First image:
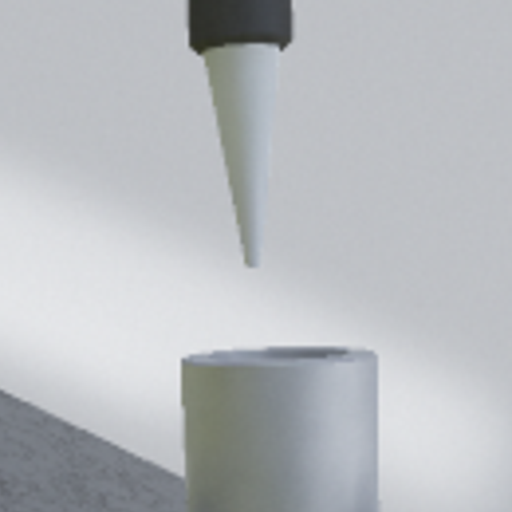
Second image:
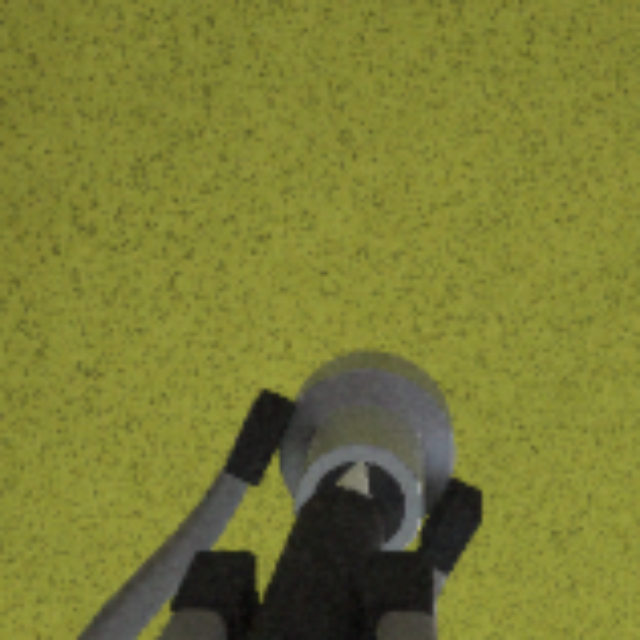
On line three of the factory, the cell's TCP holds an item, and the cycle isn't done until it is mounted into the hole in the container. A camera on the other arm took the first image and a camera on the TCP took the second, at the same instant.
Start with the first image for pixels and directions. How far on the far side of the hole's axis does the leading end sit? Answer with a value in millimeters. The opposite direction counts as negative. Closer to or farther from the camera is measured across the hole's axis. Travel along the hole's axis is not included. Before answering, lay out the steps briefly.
The first image: leading end at (253, 268), hole at (278, 354)
The second image: leading end at (360, 466), hole at (358, 506)
Let g be the gap along the axis, d the offset away from the first image's camera, and s the offset to the right in the first image
s ≈ -2.8 mm
In the first image it looks 11.3 mm out along the axis: 1.0 g + 0.08 d = 11.3
In the second image it looks -6.8 mm out along the axis: 0.33 g - 0.93 d + 0.18 s = -6.8
Solving: g = 10.5 mm, d = 10.5 mm
Final answer: 10.5
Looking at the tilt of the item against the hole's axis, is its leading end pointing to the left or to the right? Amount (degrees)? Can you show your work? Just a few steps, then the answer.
Leading end at (253, 268)
30 mm back along its center line: (241, 39)
If it were straight, that would be at (250, 40)
The difference has a component of 9.6 px to the left
At about 7.88 px/mm, that's 9.6 / 7.88 = 1.2 mm
Its tail end leans asin(1.2 / 30) = 2° that way, so its leading end points to the right
Final answer: 2° right
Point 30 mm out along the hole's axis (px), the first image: (274, 106)
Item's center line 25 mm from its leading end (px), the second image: (343, 518)
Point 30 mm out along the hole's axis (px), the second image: (349, 569)
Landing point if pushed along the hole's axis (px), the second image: (363, 449)
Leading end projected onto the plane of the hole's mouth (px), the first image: (255, 348)
